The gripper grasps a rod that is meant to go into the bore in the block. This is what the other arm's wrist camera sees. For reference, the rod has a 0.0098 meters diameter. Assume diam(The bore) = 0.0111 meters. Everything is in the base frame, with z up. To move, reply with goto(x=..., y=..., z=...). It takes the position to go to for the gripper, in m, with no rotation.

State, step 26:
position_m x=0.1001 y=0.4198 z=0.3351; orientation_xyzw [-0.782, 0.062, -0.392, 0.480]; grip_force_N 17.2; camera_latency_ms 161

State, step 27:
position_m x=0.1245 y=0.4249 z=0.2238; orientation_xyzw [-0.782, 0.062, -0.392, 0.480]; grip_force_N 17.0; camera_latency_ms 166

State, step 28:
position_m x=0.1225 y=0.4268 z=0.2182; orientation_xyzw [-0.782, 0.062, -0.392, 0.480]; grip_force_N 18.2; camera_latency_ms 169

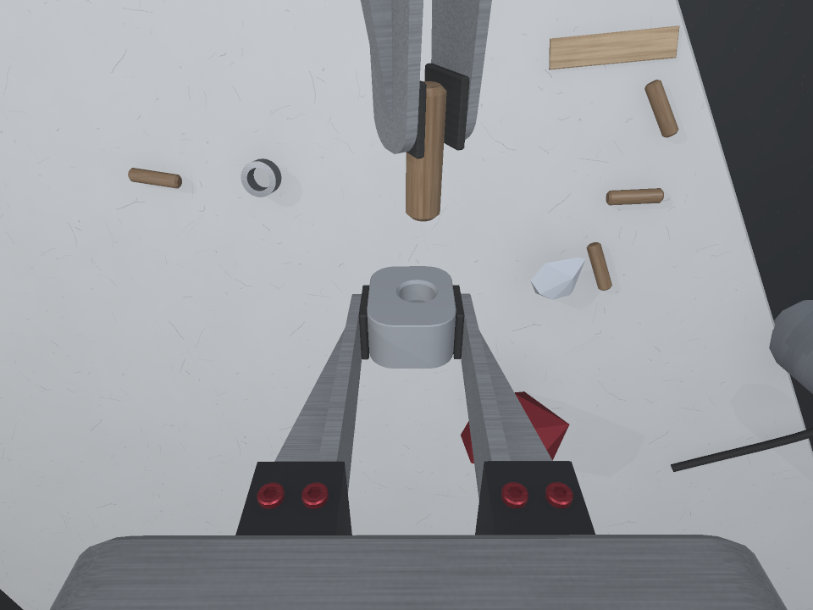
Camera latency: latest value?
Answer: 169 ms

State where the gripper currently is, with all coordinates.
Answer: x=0.1225 y=0.4268 z=0.2182

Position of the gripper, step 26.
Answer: x=0.1001 y=0.4198 z=0.3351
